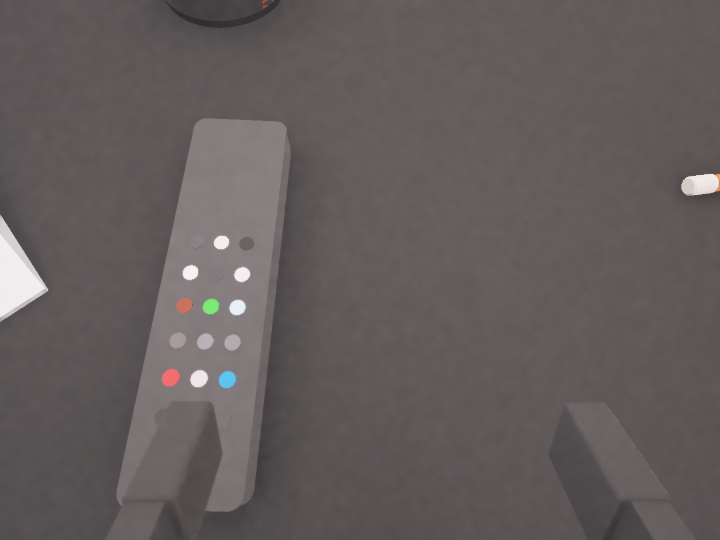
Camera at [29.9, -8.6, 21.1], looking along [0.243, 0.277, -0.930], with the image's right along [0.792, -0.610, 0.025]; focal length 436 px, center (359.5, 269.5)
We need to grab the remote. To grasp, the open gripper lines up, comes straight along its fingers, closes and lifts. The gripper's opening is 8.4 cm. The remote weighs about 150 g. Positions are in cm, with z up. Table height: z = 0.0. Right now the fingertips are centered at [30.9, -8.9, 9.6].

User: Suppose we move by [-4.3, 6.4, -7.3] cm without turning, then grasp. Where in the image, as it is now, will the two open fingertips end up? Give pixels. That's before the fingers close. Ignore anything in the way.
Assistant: [97, 372] and [299, 373]

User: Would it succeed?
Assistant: Yes.
